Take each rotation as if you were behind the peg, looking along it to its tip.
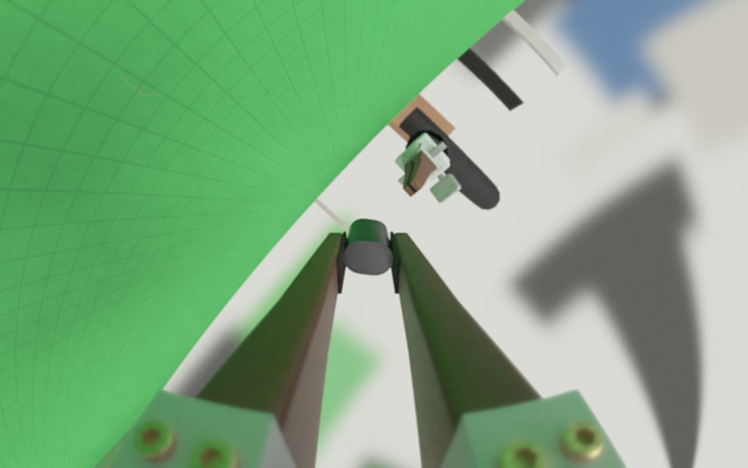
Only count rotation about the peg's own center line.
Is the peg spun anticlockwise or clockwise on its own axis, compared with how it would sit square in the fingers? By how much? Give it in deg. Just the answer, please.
Clockwise, 8°
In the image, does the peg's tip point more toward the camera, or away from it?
Away
